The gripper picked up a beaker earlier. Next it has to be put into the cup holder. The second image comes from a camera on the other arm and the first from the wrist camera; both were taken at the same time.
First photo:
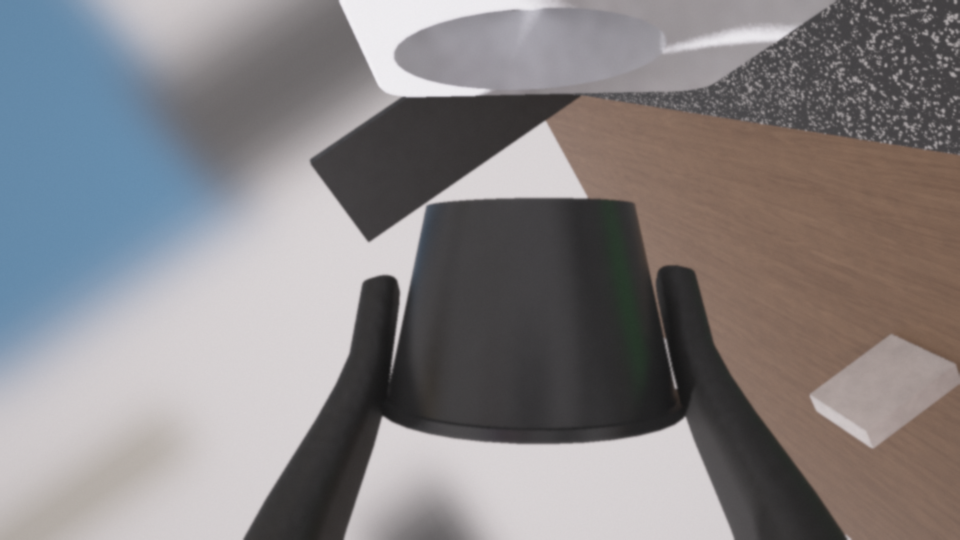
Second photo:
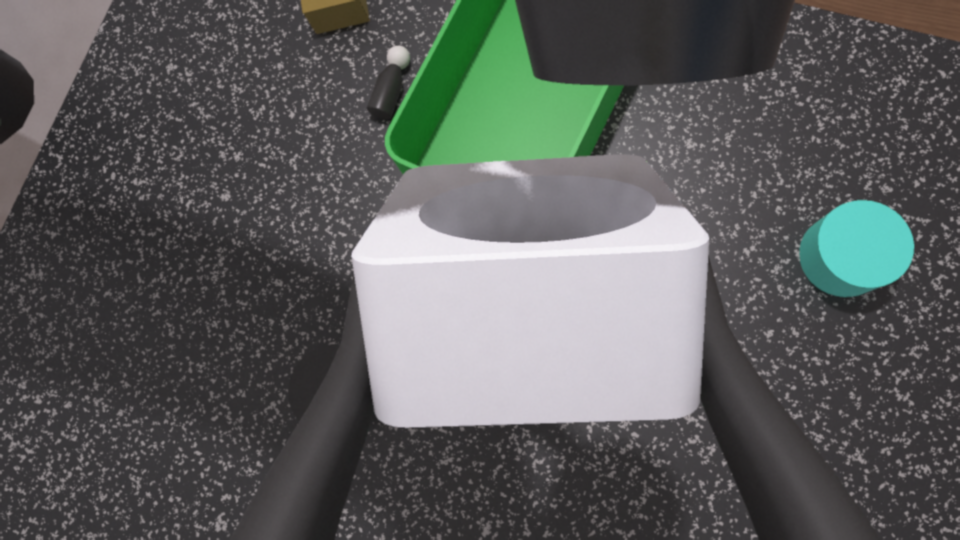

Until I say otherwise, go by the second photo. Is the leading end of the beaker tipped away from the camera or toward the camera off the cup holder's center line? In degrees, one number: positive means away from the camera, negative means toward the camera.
1
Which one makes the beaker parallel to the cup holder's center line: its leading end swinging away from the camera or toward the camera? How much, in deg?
1 deg toward
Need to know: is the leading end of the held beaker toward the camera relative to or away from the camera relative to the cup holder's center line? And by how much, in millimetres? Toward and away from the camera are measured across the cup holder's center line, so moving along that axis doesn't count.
3.7 mm away
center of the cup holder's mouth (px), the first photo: (527, 56)
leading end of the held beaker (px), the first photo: (529, 206)
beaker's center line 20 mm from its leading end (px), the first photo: (529, 314)
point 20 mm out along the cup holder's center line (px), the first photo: (531, 187)
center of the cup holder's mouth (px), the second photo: (535, 203)
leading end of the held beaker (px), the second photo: (649, 68)
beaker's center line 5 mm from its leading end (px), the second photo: (649, 36)
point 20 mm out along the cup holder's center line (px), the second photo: (530, 86)
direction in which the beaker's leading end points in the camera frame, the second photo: [0.07, 0.92, 0.39]
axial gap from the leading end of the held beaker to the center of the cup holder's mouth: 21.5 mm
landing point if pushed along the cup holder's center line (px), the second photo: (646, 195)
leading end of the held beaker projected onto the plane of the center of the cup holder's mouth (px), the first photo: (526, 88)
